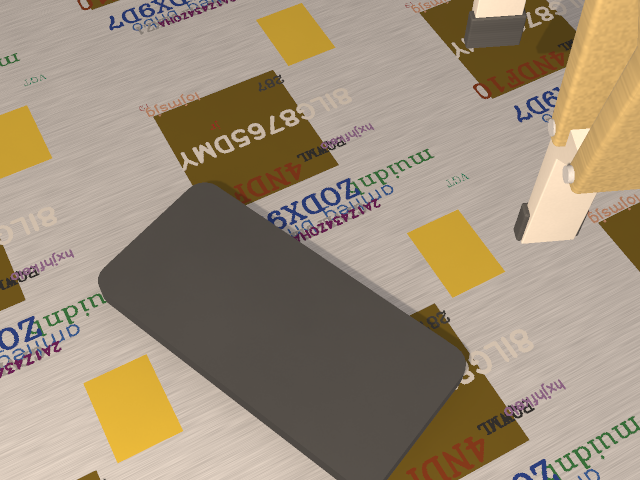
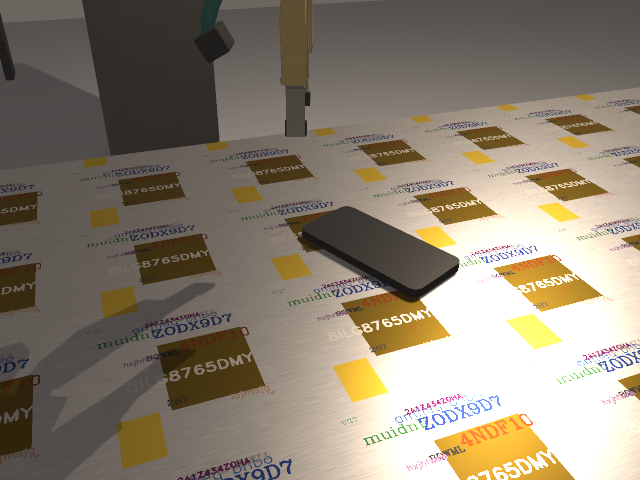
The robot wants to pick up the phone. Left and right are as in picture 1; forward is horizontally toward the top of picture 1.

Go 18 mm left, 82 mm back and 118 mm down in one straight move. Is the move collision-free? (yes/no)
yes
